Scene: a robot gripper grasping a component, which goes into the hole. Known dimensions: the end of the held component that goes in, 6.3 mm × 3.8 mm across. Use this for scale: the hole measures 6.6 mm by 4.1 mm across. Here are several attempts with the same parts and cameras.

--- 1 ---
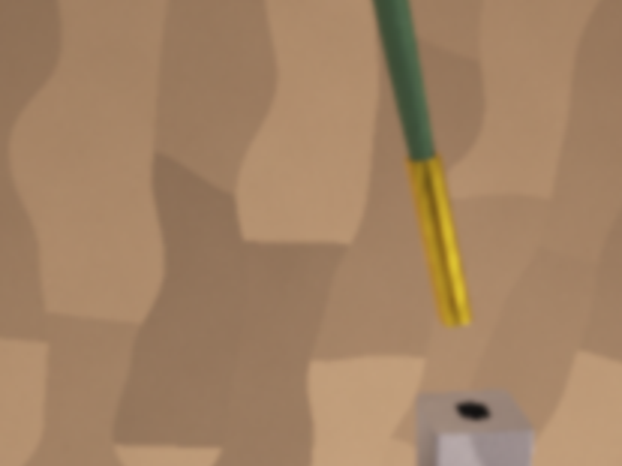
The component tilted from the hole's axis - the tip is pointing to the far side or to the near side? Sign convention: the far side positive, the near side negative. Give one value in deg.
+2.1
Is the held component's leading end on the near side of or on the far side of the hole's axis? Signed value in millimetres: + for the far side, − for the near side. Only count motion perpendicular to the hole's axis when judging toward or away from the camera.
-0.7
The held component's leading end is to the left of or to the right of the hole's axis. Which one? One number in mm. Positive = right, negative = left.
-2.5
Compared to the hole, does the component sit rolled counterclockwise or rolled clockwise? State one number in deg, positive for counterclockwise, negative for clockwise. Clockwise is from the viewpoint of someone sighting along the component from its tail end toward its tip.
+2.4

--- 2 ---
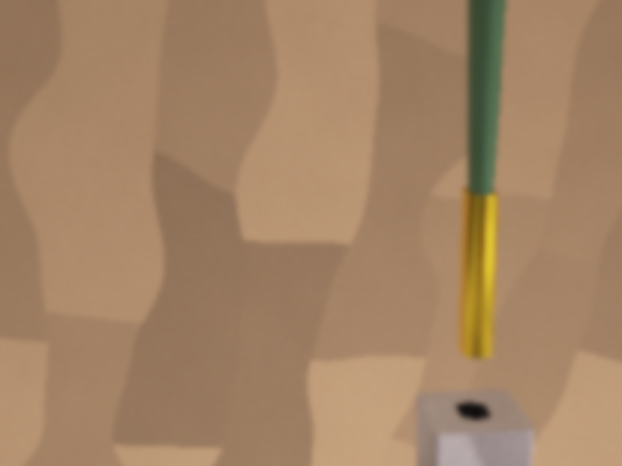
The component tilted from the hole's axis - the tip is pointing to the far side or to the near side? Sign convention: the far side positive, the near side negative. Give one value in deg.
+0.1
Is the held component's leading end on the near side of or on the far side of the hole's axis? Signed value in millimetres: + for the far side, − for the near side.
0.0
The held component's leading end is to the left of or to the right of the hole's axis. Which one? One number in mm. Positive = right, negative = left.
0.0

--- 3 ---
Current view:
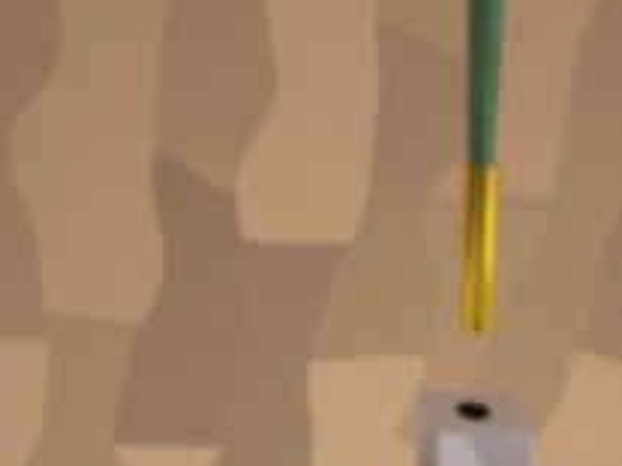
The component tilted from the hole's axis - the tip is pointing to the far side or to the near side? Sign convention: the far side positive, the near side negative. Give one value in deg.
0.0
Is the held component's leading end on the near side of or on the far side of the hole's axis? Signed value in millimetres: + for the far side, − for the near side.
0.0
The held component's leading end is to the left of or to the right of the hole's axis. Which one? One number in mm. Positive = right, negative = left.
0.0
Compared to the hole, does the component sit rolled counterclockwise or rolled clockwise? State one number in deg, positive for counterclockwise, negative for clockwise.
0.0

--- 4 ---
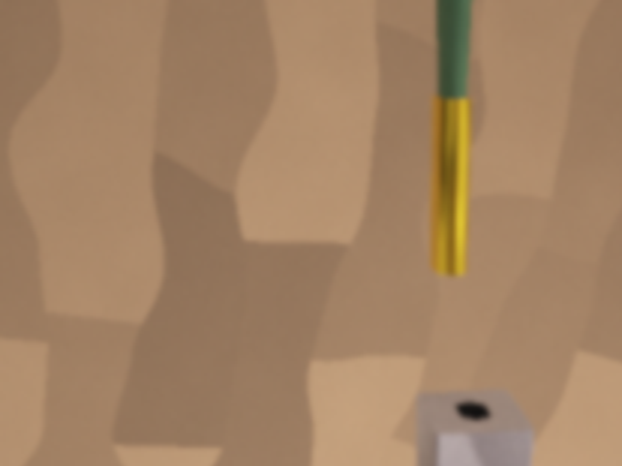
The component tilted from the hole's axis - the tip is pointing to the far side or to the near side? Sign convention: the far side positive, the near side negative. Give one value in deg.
-0.1
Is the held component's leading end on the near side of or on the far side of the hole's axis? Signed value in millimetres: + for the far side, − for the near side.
0.0
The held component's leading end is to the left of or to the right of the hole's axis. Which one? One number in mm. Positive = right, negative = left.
-3.5
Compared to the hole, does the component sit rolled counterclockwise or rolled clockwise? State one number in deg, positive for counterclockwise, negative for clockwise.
+4.9

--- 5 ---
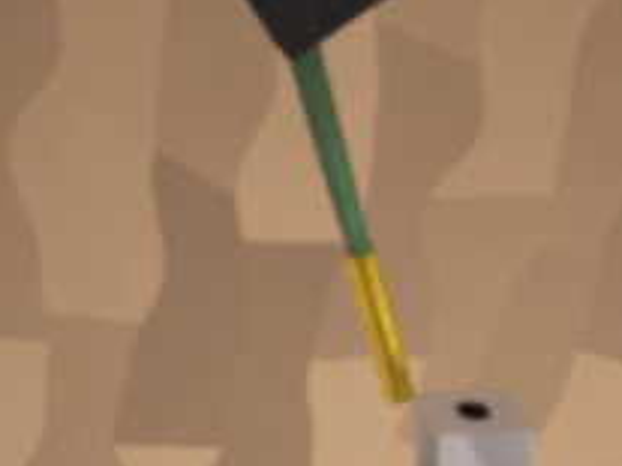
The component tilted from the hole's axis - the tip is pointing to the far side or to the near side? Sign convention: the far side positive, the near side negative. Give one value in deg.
+3.0
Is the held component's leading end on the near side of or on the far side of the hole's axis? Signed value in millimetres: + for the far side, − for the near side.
+3.4
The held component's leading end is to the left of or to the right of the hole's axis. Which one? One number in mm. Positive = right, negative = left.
-9.4

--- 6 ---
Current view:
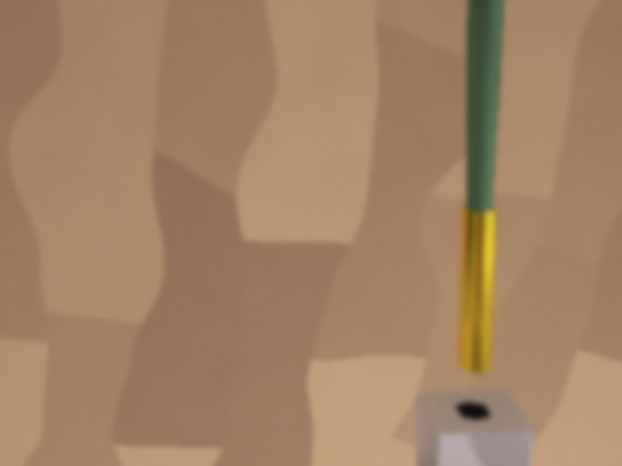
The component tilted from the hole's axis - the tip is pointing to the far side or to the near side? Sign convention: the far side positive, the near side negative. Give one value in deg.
0.0
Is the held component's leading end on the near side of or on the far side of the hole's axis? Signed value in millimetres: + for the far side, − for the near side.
-0.1
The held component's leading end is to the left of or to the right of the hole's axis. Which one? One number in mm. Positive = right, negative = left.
-0.1

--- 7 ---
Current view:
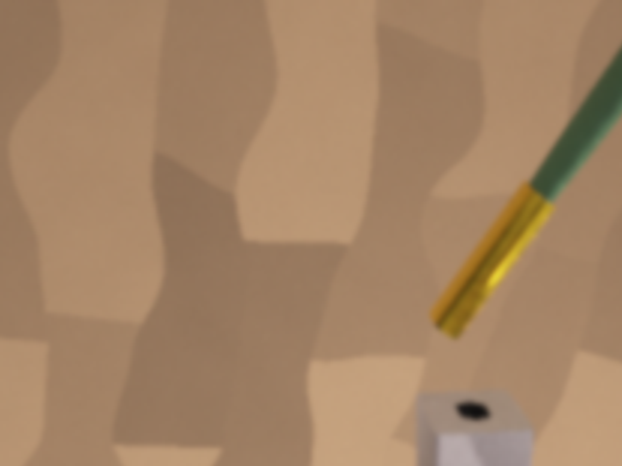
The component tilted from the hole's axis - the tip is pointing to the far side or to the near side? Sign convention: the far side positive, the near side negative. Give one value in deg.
-1.9
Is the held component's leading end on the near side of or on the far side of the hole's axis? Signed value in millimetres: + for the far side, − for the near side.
-1.6
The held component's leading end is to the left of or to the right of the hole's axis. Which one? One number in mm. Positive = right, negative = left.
-4.0
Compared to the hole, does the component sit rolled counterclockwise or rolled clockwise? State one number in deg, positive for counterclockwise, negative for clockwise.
+3.0

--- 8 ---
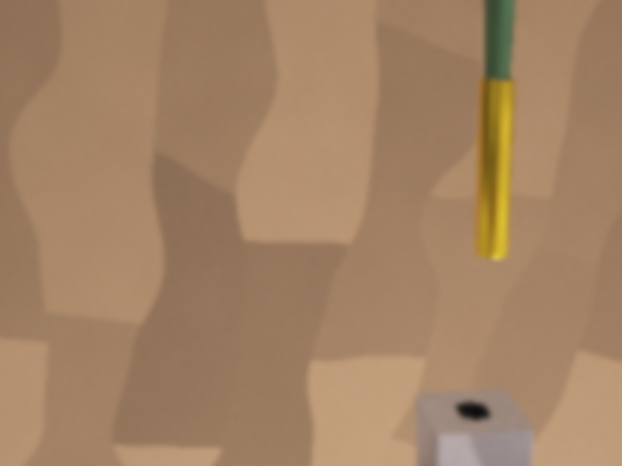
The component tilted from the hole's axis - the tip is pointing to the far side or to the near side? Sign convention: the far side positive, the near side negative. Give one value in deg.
0.0
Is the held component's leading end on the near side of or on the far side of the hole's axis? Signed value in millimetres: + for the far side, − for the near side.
+0.4
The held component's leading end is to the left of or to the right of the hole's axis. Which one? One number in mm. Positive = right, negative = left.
+1.5
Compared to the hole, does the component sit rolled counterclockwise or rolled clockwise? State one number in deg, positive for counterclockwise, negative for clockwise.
-6.3
